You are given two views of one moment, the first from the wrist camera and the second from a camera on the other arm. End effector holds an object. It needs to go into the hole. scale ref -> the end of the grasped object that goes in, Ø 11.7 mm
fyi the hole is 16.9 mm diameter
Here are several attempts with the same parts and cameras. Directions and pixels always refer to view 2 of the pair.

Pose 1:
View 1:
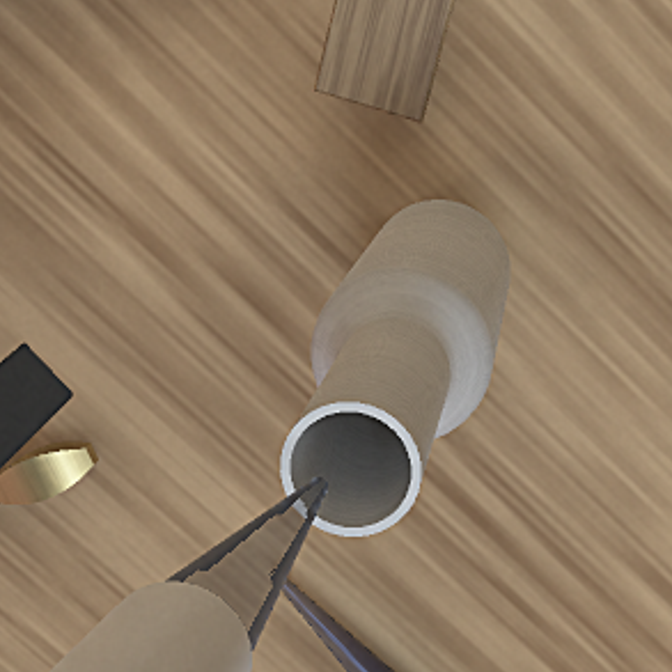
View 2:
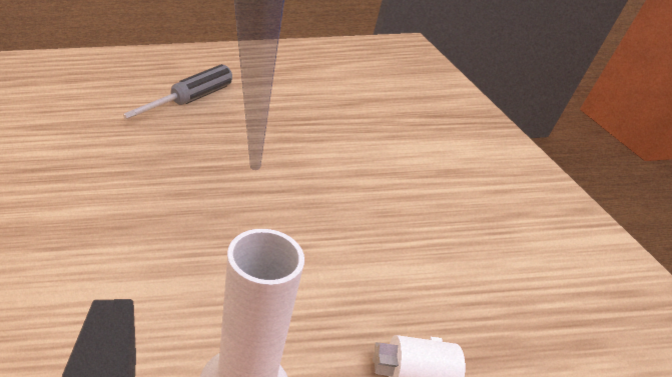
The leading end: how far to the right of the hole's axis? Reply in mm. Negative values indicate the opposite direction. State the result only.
-5
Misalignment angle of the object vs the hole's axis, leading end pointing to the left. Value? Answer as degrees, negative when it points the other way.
-4
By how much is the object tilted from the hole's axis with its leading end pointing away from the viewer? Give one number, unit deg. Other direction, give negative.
2
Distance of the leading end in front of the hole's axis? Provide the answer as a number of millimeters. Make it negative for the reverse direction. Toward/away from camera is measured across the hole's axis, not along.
-3

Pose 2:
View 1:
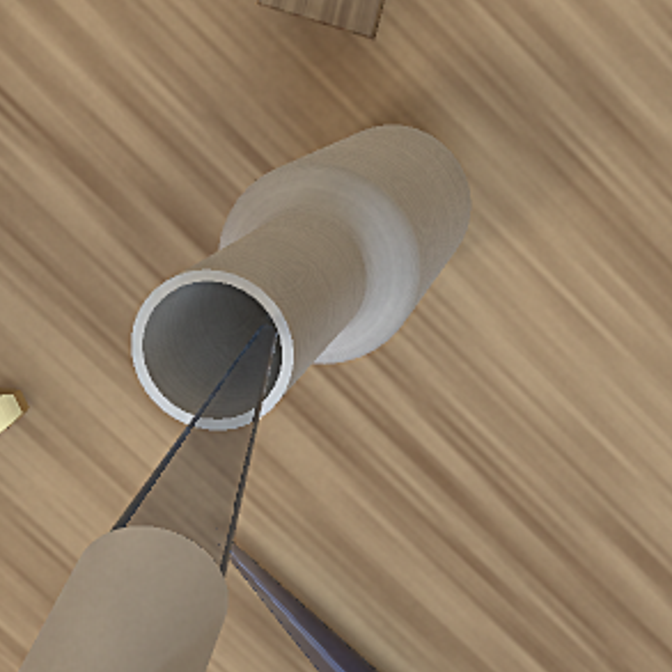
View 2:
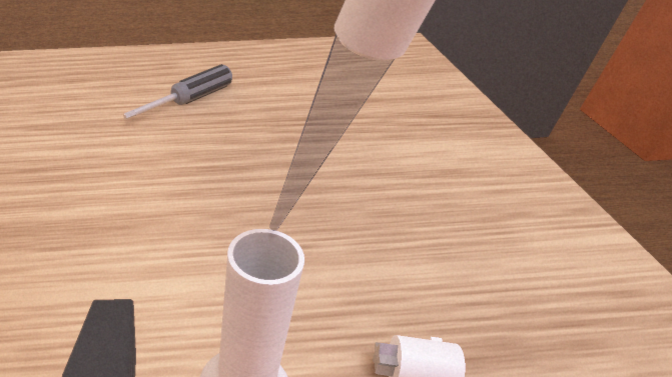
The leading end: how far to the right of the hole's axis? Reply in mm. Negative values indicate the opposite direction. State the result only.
1
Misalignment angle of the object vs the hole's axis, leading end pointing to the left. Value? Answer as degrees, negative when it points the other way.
12
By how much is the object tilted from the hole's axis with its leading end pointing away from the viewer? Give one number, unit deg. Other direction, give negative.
5
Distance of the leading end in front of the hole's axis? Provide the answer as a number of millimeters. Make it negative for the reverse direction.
-8

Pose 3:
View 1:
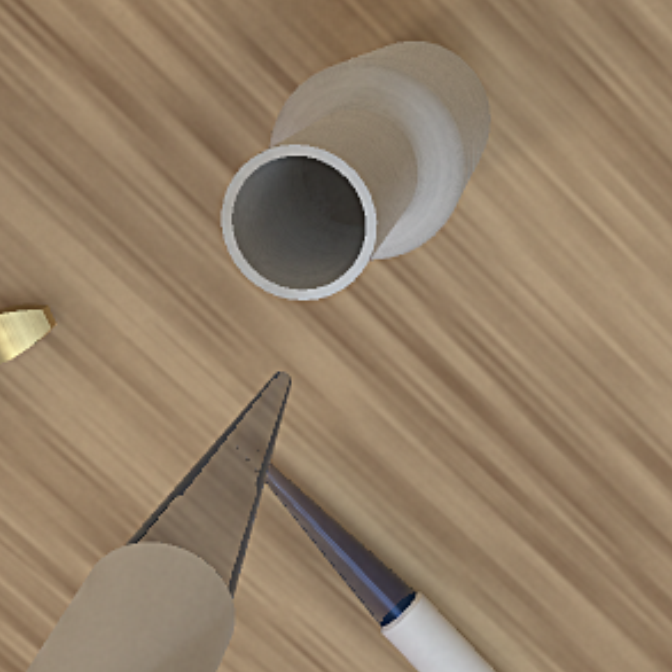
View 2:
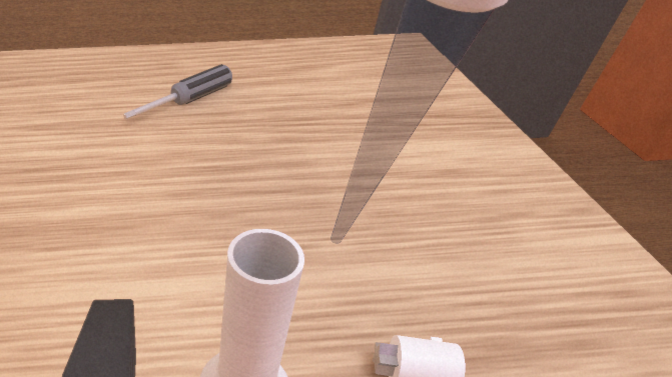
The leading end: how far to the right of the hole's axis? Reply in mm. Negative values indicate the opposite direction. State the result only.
15
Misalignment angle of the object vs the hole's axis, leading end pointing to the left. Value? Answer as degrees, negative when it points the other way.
6
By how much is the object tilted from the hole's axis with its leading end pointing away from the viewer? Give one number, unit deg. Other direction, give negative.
4
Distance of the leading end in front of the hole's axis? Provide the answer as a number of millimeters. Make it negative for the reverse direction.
6

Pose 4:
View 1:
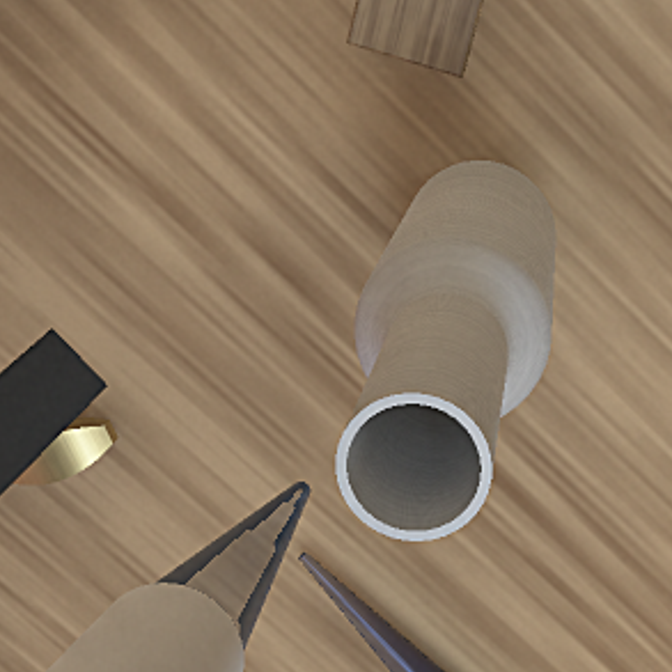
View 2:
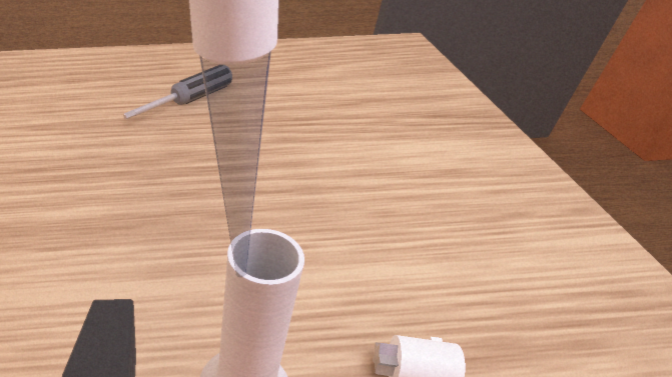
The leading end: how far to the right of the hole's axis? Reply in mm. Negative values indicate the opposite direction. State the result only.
-5
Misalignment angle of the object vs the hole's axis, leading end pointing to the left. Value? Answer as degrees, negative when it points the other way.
-5
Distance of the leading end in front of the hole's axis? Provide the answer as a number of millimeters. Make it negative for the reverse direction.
12

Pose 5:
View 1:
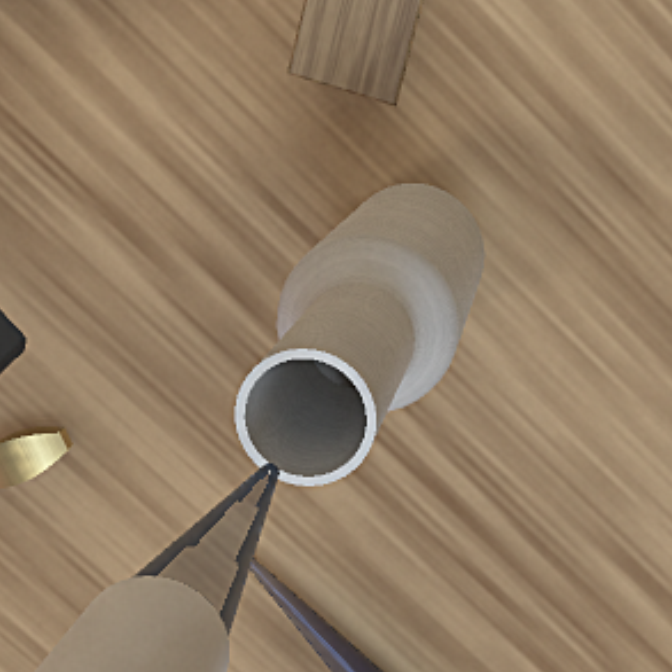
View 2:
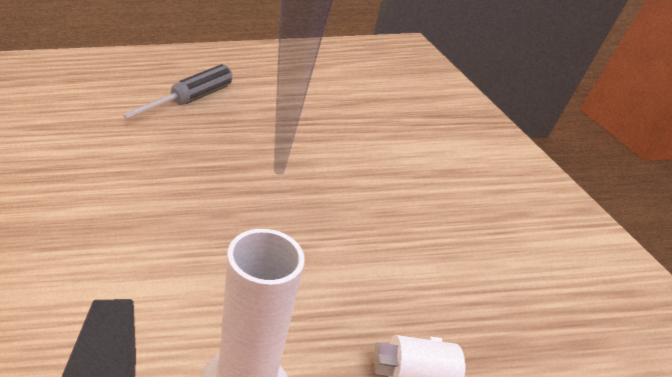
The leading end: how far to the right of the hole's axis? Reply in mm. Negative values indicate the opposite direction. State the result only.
0
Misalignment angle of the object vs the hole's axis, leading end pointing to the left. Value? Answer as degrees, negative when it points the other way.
0
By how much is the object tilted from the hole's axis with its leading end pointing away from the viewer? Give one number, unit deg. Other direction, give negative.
0
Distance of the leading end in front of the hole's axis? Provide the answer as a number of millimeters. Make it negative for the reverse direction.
0

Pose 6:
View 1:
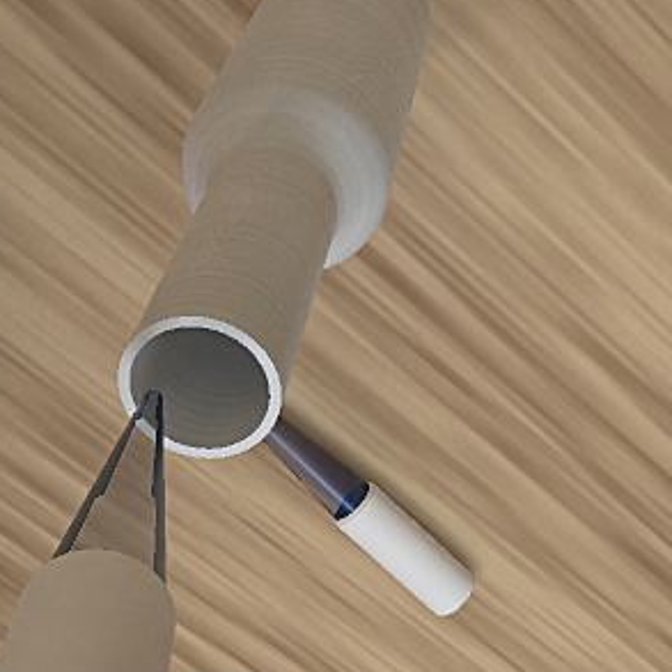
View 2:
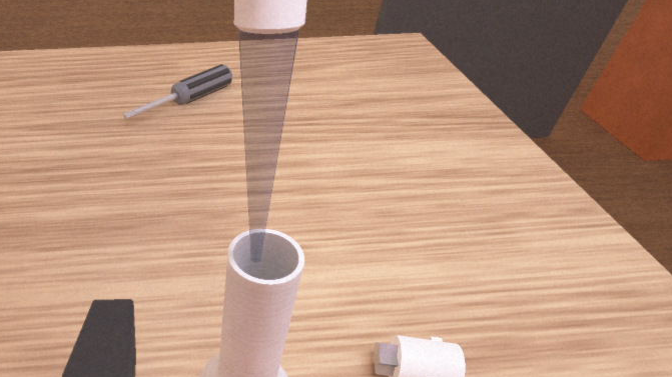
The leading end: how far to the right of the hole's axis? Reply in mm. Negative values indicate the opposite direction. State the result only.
-2
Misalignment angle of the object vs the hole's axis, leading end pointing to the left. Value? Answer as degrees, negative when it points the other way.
-4
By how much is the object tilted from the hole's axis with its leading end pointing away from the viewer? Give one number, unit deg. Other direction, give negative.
-12
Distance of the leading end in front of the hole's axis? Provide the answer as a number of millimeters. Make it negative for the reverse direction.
5
